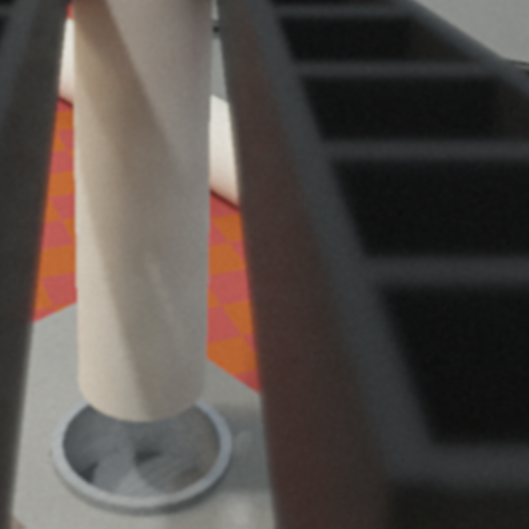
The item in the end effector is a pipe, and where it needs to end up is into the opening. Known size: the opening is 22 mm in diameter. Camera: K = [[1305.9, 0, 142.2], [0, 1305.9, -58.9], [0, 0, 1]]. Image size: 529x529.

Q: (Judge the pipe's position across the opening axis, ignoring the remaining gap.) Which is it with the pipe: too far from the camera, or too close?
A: Too far from the camera, 1.4 mm.
